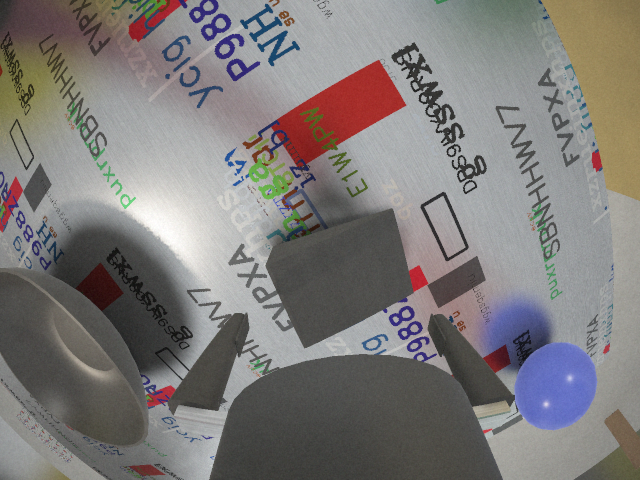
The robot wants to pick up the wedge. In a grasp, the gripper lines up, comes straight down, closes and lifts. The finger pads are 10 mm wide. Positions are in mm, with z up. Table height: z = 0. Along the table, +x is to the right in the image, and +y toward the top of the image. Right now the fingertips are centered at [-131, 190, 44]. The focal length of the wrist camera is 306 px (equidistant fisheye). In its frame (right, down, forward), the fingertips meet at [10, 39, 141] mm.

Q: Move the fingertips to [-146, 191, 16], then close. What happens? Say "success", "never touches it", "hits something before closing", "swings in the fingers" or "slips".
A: slips
